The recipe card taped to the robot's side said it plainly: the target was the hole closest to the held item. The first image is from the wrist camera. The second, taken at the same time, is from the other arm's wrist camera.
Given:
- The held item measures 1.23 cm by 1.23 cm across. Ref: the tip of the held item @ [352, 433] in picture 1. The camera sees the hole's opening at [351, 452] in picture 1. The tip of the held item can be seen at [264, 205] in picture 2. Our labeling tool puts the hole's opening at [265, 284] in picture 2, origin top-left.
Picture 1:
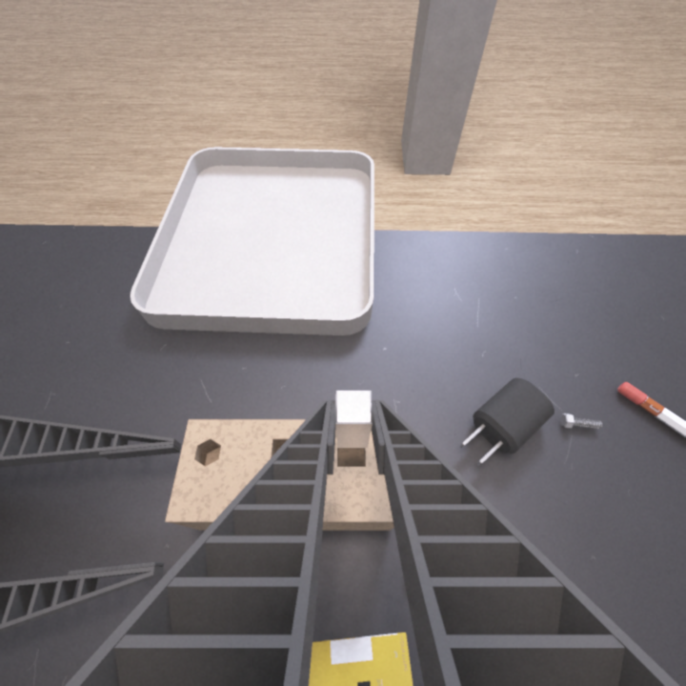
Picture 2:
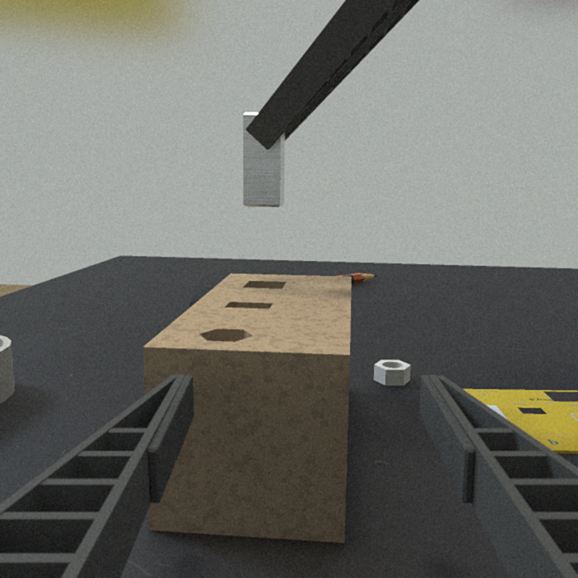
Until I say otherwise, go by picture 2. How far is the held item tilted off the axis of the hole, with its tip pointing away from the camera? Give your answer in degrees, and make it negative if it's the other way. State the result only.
0.0

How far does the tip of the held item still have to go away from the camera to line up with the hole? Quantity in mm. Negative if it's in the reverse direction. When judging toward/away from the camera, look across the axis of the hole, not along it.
0

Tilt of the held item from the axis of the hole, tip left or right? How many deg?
0.0°
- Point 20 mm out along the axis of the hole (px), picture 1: [352, 439]
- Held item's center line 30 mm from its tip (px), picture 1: [353, 406]
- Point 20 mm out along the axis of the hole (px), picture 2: [265, 227]
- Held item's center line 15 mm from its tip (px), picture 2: [264, 161]
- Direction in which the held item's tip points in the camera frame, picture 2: [-0.01, 0.98, 0.18]
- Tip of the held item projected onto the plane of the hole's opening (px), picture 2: [264, 284]
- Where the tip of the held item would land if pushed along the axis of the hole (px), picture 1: [351, 451]
